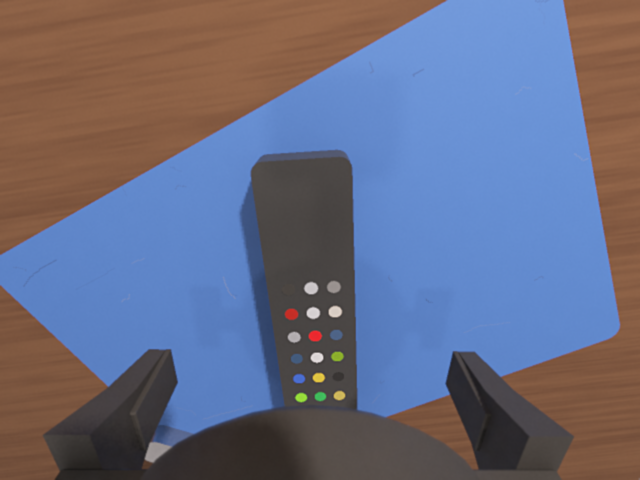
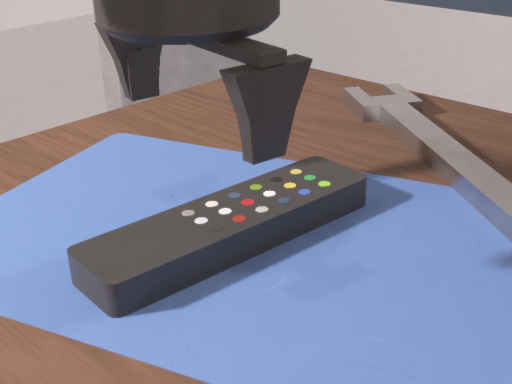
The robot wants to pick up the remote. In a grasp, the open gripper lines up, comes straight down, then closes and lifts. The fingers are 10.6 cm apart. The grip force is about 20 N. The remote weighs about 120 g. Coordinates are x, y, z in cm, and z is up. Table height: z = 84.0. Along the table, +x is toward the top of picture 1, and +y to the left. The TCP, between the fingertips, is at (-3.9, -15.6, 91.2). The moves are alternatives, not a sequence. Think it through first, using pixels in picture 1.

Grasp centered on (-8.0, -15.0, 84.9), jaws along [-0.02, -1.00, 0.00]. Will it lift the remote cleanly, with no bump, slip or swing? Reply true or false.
Open fingertips: (216, 337) and (390, 338)
Their height above the table: 0.9 cm
Way in: clear.
The fingers overlap it by 1.0 cm from their tips.
Width at the pads: 4.6 cm
Once gripped, the pads press on it head-on.
Weight: about 120 g
Center of mass: (313, 308), 2.3 cm horizontally from the middle of where it's gripped
The pads can hold that.
Answer: true

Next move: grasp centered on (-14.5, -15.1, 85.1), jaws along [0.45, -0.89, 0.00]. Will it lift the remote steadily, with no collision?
Open fingertips: (240, 440) and (378, 390)
Their height above the table: 1.1 cm
Way in: clear.
The fingers overlap it by 0.7 cm from their tips.
They meet a corner or a slope.
That's too steep for friction to hold.
Answer: No

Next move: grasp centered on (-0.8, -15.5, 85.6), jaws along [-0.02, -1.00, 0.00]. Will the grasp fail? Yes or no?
Open fingertips: (204, 233) and (415, 235)
Their height above the table: 1.6 cm
Way in: clear.
The fingers overlap it by 0.3 cm from their tips.
Width at the pads: 4.6 cm
Once gripped, the pads press on it head-on.
Weight: about 120 g
Center of mass: (313, 308), 5.0 cm horizontally from the middle of where it's gripped
The pads can hold that.
Answer: No

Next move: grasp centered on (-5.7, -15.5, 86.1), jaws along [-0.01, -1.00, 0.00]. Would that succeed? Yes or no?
Open fingertips: (214, 320) and (407, 321)
Their height above the table: 2.1 cm
Way in: clear.
Between the pads: nothing. They close 0.2 cm short of it.
Answer: No

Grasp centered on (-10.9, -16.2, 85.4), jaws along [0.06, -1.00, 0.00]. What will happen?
Open fingertips: (239, 384) and (407, 375)
Their height above the table: 1.4 cm
Way in: clear.
The fingers overlap it by 0.5 cm from their tips.
Width at the pads: 4.6 cm
Once gripped, the pads press on it head-on.
Weight: about 120 g
Center of mass: (313, 308), 5.1 cm horizontally from the middle of where it's gripped
The pads can hold that.
Answer: It's held firmly, and lifts cleanly.

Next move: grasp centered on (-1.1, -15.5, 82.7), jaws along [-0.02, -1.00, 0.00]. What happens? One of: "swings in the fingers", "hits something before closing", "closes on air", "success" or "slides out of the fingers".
Open fingertips: (219, 219) and (401, 221)
Their height above the table: -1.3 cm
Way in: a finger hits the table at (411, 215).
Answer: hits something before closing

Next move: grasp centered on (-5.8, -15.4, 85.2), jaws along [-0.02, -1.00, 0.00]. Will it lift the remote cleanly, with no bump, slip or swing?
Open fingertips: (217, 310) and (402, 312)
Their height above the table: 1.2 cm
Way in: clear.
The fingers overlap it by 0.7 cm from their tips.
Width at the pads: 4.7 cm
Once gripped, the pads press on it head-on.
Weight: about 120 g
Center of mass: (313, 308), 0.1 cm horizontally from the middle of where it's gripped
The pads can hold that.
Answer: Yes

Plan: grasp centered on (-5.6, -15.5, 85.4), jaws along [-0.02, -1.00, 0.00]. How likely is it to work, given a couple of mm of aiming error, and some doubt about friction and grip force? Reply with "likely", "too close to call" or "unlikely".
Open fingertips: (217, 310) and (405, 311)
Their height above the table: 1.4 cm
Way in: clear.
The fingers overlap it by 0.5 cm from their tips.
Width at the pads: 4.7 cm
Once gripped, the pads press on it about 5° from head-on.
Weight: about 120 g
Center of mass: (313, 308), 0.3 cm horizontally from the middle of where it's gripped
The pads can hold that.
Answer: likely
